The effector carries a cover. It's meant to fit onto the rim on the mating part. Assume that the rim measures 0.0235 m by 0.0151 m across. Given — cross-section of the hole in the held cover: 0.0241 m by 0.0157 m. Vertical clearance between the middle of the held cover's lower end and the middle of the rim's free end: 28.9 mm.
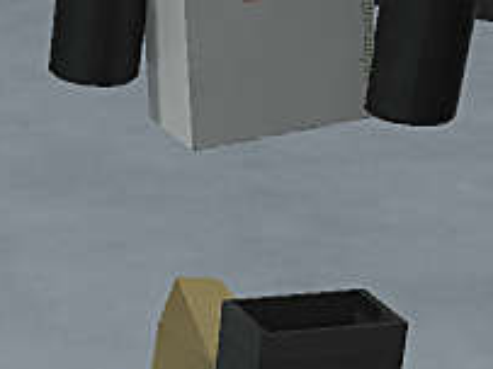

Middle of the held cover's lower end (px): [260, 119]
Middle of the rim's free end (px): [314, 311]
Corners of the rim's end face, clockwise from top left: [222, 299], [363, 288], [408, 323], [261, 335]
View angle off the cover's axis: 74°
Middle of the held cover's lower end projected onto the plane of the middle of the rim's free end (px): [241, 308]
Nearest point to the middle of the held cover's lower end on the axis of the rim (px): [336, 121]
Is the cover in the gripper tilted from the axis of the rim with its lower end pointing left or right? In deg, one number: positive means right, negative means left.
8
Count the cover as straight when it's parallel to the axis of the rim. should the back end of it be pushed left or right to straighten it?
right
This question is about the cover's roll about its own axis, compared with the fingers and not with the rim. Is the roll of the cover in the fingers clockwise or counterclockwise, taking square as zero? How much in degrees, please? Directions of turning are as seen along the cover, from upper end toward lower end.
26° counterclockwise
